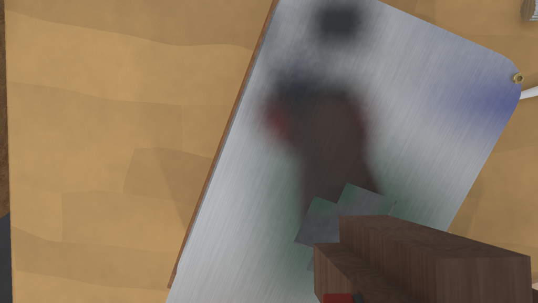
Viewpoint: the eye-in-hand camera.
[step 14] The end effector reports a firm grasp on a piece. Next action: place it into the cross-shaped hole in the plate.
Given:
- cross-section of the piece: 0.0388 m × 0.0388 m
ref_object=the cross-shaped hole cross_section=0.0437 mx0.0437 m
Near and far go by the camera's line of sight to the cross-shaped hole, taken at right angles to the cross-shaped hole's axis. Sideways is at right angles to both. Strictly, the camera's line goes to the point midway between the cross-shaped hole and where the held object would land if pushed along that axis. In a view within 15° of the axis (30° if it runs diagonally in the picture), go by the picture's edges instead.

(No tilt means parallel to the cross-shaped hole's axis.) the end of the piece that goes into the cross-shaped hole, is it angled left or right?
left
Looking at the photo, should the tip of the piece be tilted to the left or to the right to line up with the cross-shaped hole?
To the right.
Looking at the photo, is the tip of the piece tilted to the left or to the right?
To the left.
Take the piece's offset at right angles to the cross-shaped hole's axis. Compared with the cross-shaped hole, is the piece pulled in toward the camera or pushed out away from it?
Pushed out
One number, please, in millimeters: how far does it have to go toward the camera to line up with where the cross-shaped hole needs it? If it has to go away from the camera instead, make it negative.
+1.7 mm
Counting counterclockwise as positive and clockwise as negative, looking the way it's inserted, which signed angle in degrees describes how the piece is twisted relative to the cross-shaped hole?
22°
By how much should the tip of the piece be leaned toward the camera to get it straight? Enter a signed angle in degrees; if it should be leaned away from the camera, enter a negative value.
17°
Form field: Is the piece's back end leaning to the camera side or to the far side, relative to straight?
The back end leans 17° to the camera side.
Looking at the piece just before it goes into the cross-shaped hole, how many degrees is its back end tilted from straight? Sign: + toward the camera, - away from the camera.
+17°
